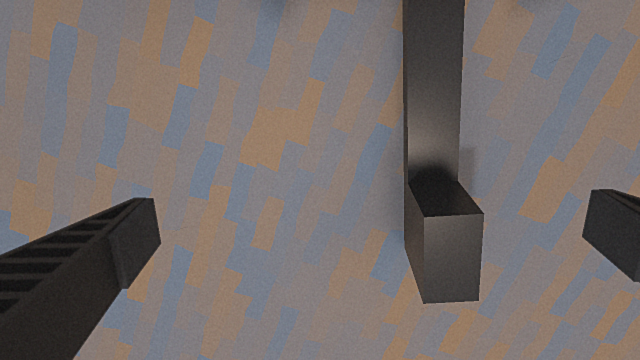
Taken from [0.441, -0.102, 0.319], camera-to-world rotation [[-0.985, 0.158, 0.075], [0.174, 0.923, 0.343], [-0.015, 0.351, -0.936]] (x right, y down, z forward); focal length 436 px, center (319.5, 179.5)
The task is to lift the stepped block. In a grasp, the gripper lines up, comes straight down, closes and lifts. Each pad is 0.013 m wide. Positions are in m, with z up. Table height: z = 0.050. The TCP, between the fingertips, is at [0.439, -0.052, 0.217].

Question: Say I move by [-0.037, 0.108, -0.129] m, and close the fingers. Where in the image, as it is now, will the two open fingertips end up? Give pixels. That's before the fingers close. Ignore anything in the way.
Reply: [344, 276] and [523, 273]

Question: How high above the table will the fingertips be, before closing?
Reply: 0.037 m

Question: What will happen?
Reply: It's held firmly, and lifts cleanly.

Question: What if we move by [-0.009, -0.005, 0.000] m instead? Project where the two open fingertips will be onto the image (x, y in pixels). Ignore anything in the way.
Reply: [186, 198] and [624, 190]

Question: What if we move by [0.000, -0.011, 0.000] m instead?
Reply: [145, 183] and [586, 174]

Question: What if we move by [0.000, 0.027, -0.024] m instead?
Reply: [208, 259] and [541, 254]

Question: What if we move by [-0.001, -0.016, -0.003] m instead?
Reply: [147, 160] and [583, 151]
